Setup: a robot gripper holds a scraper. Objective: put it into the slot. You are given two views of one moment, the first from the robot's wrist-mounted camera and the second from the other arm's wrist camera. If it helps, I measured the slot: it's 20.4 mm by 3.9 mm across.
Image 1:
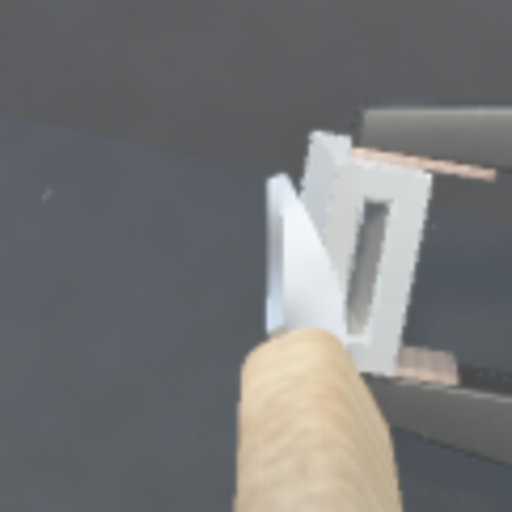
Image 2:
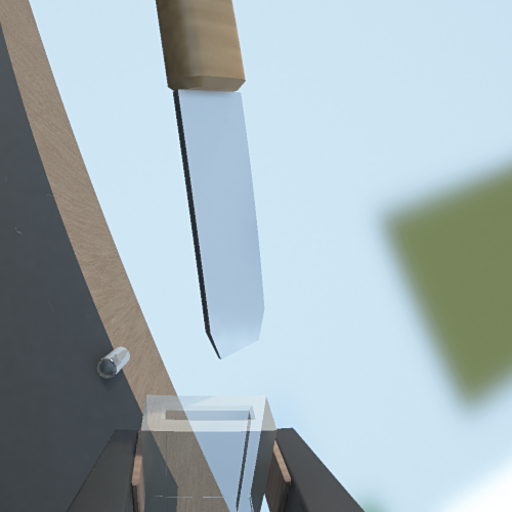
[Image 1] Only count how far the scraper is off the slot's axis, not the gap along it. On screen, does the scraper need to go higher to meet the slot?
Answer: No
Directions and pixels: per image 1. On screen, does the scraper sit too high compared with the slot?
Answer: Yes
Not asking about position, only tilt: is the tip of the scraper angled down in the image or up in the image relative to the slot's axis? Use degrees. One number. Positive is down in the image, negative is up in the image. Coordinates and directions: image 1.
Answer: -8
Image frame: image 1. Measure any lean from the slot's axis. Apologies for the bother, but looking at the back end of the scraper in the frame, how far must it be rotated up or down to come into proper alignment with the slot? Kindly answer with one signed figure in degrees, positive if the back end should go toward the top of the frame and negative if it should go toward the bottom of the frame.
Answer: +8°
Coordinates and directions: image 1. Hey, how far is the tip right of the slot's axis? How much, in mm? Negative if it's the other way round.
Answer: -10.1
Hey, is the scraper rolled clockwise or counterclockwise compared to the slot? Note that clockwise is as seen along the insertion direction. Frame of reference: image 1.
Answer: Counterclockwise
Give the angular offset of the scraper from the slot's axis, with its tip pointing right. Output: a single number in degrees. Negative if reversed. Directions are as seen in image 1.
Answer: 4
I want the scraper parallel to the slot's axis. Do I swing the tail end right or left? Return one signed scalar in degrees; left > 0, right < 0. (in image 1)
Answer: -4
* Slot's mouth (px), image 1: [365, 270]
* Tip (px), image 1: [304, 217]
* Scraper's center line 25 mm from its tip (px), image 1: [308, 278]
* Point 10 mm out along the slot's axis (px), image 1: [374, 284]
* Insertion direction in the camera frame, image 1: [-0.08, -0.10, 0.99]
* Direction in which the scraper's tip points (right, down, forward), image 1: [-0.01, -0.25, 0.97]
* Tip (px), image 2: [239, 348]
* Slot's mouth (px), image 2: [208, 412]
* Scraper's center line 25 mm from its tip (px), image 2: [229, 252]
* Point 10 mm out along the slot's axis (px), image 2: [210, 377]
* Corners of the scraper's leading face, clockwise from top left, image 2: [218, 358], [256, 339], [258, 340], [221, 359]
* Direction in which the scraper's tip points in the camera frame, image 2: [0.13, 0.95, 0.29]
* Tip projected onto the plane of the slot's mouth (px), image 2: [236, 386]
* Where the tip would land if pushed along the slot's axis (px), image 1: [298, 205]
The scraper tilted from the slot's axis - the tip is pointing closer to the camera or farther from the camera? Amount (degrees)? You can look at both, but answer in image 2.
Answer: 1° closer
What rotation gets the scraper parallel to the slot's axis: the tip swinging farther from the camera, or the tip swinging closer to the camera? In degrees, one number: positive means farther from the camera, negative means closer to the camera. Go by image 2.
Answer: 1
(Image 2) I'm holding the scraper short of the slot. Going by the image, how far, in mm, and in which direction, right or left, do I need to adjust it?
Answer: 6.5 mm, left
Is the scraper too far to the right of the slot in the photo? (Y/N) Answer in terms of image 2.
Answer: Y
